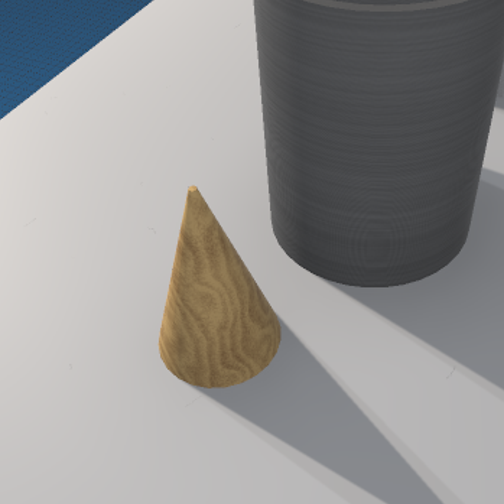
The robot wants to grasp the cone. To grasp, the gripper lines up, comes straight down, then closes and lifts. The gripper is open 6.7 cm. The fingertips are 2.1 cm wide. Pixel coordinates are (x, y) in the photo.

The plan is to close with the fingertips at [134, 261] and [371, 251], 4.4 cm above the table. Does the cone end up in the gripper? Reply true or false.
true
